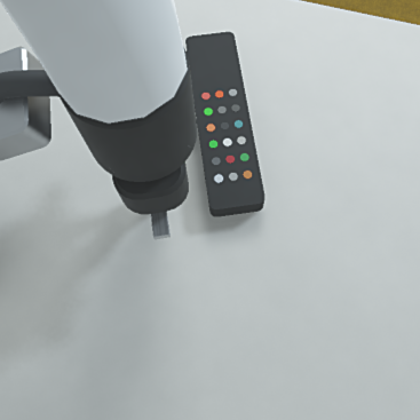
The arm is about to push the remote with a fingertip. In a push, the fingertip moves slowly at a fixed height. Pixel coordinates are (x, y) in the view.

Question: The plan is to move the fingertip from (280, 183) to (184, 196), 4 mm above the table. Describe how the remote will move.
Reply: It slides, and turns clockwise by about 40° (seen from above).
